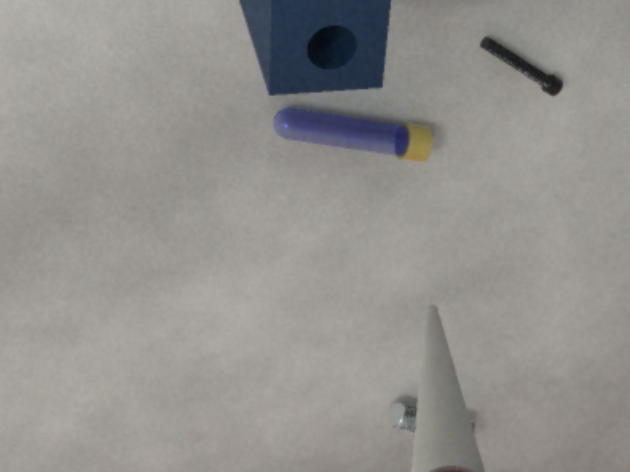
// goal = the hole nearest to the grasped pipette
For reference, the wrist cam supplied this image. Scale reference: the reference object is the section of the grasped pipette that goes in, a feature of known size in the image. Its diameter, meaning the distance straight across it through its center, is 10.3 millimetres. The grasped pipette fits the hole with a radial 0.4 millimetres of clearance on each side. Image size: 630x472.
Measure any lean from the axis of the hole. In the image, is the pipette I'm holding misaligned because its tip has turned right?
Yes
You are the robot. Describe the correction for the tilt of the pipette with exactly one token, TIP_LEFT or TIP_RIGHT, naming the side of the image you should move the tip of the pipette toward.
TIP_LEFT
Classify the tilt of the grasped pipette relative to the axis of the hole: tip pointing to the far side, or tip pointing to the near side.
far side
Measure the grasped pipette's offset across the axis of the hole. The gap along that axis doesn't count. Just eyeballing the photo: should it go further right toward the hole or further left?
It should go further right.
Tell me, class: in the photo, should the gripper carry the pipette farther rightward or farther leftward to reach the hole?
It should carry it farther rightward.
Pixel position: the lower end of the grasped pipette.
(431, 310)
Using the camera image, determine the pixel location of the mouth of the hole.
(332, 47)
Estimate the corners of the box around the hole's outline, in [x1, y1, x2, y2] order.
[307, 25, 356, 69]
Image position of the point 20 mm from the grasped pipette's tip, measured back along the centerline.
(437, 372)
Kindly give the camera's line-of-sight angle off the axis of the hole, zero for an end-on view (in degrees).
34.2
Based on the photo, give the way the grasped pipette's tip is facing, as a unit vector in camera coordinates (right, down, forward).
[-0.02, -0.40, 0.92]
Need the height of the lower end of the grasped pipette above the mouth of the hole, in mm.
82
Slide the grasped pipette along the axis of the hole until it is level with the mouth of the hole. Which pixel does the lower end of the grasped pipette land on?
(326, 49)
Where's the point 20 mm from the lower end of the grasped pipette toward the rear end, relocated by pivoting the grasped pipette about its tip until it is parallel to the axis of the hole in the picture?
(468, 401)
